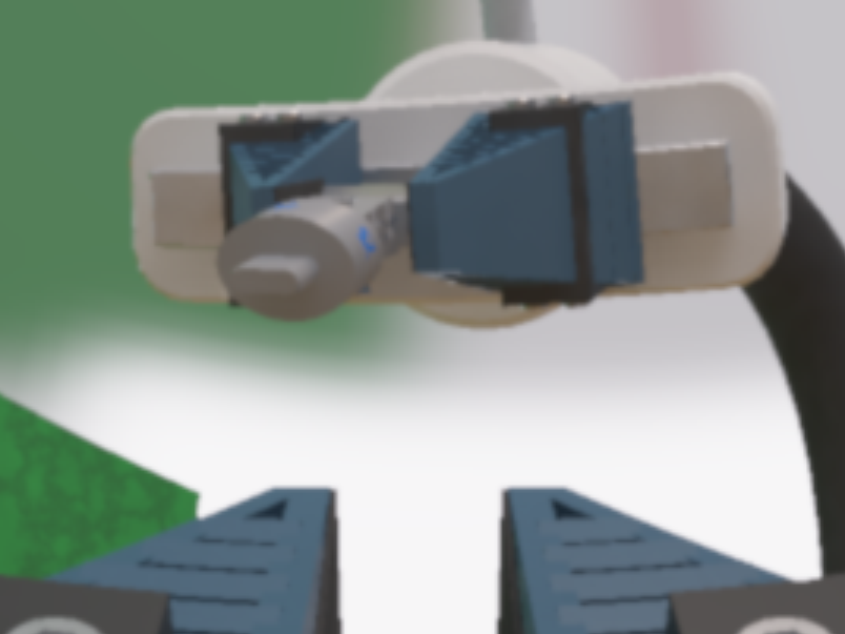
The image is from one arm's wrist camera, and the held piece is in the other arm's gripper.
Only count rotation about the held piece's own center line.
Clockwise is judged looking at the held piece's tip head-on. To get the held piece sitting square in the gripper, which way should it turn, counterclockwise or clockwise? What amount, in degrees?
0.1° clockwise
